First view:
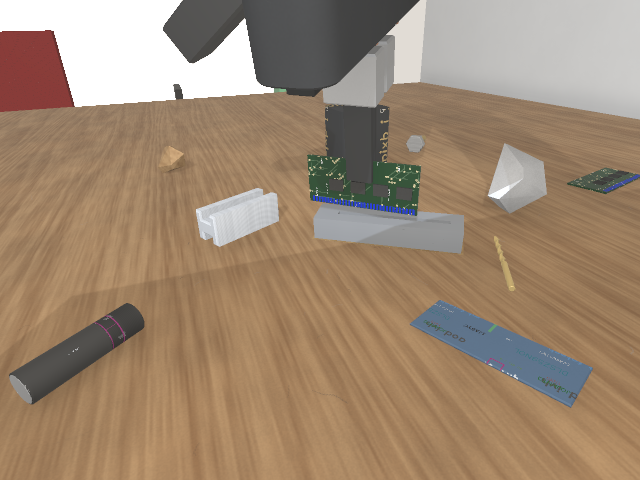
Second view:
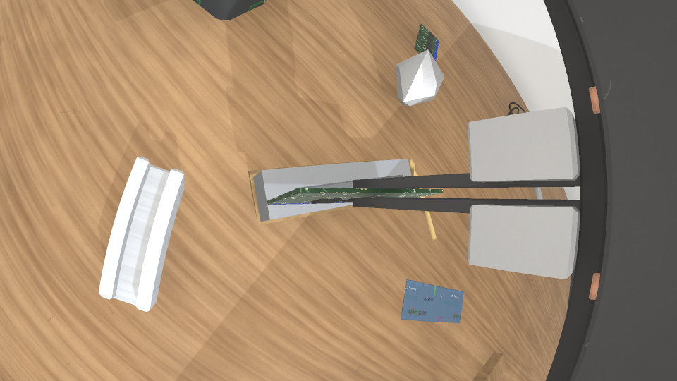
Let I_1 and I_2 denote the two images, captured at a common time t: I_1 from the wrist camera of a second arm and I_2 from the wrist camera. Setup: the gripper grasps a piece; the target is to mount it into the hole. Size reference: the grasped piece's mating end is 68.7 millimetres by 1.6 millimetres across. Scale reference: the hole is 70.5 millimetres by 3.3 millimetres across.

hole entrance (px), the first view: (392, 217)
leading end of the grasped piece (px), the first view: (361, 207)
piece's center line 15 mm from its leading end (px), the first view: (361, 185)
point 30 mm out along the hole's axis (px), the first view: (394, 173)
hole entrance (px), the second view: (357, 183)
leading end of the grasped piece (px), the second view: (341, 201)
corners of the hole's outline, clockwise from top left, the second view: (295, 187), (402, 174), (403, 180), (296, 195)
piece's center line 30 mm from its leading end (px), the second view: (386, 191)
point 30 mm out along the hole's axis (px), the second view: (398, 171)
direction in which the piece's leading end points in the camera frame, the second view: [-0.54, 0.15, 0.83]
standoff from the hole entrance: 9.5 mm
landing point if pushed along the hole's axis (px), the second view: (330, 203)
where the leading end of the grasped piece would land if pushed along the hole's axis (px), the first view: (361, 220)
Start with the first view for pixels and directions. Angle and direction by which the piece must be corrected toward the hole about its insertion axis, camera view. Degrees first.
7° counterclockwise
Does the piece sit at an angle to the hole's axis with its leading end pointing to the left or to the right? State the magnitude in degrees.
0 degrees
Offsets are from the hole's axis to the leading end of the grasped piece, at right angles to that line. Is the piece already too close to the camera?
Yes
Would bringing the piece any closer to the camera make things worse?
Yes
